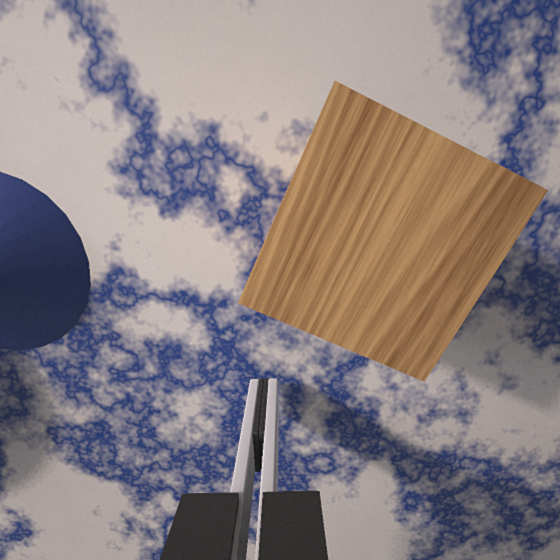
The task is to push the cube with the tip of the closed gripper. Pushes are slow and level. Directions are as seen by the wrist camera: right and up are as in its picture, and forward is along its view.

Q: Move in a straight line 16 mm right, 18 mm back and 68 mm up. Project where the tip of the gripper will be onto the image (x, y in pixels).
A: (306, 222)

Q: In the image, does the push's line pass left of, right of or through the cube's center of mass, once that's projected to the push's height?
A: Left of it

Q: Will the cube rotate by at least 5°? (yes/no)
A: yes

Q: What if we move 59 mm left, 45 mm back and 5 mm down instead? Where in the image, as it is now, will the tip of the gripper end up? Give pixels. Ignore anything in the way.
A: (37, 473)
